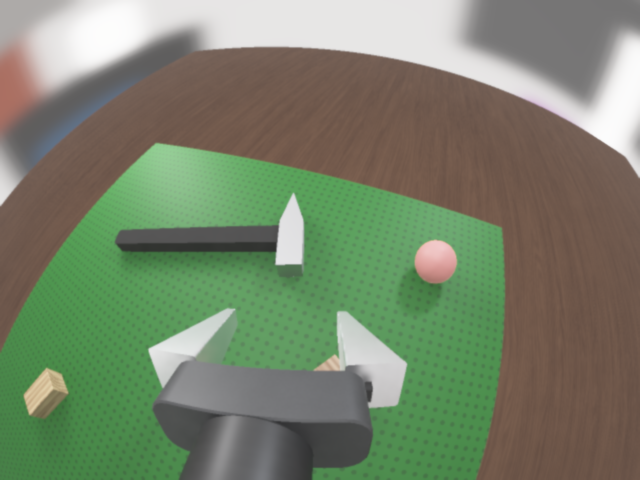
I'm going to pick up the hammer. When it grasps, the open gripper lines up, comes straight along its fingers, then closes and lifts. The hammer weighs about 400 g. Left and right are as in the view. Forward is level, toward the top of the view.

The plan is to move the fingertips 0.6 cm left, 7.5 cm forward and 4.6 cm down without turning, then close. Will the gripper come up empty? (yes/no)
no
